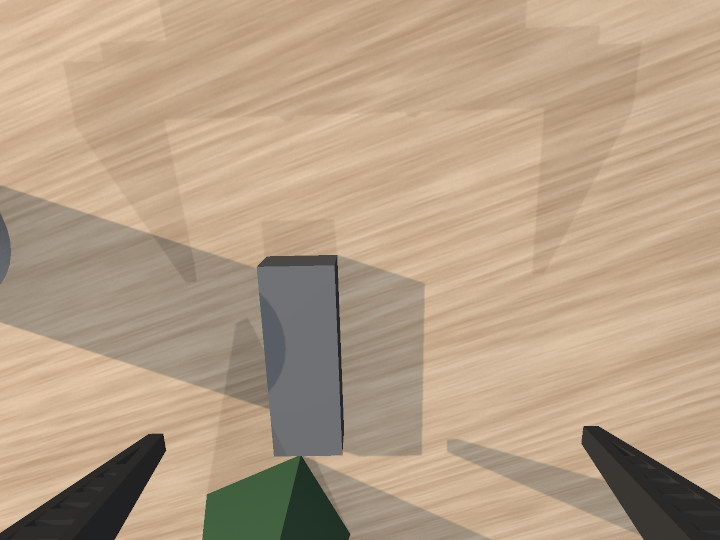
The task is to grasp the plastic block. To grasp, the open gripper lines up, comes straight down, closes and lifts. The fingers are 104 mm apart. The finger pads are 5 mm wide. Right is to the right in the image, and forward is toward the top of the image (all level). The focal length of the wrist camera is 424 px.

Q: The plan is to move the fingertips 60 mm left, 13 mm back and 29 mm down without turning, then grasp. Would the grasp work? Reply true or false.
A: false
